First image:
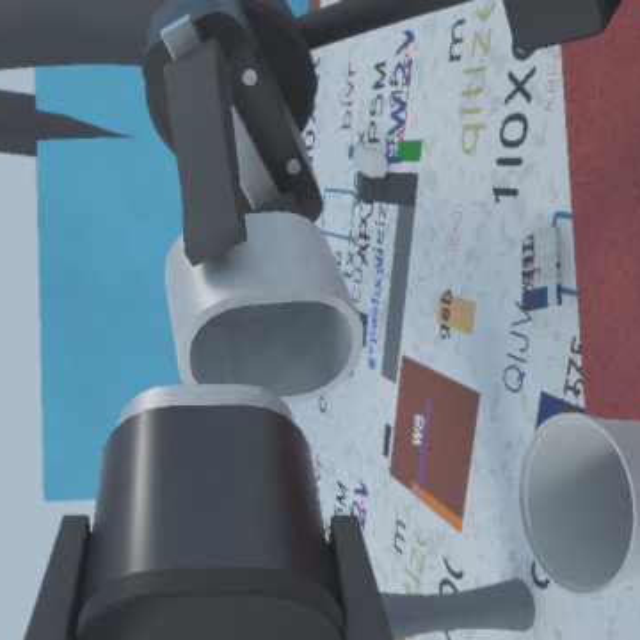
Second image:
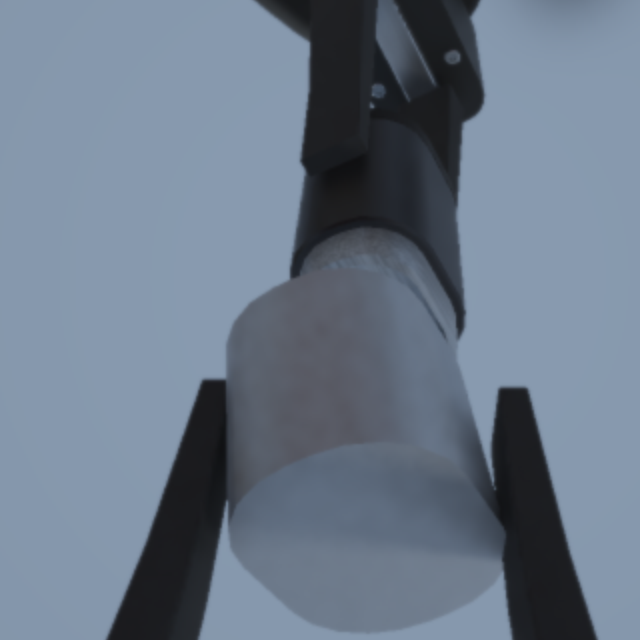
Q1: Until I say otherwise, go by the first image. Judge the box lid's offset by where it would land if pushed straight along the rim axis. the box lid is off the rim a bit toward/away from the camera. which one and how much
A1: toward, 1.4 mm
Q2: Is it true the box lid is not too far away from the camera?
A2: Yes
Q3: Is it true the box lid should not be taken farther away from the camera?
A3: No
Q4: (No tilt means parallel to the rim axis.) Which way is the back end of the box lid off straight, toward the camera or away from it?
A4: Toward the camera, by 6.9°.
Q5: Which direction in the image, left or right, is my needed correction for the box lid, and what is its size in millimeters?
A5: Left, 14.8 mm
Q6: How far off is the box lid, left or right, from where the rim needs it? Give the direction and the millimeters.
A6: 14.8 mm right
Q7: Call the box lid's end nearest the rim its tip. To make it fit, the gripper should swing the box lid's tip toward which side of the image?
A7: Left
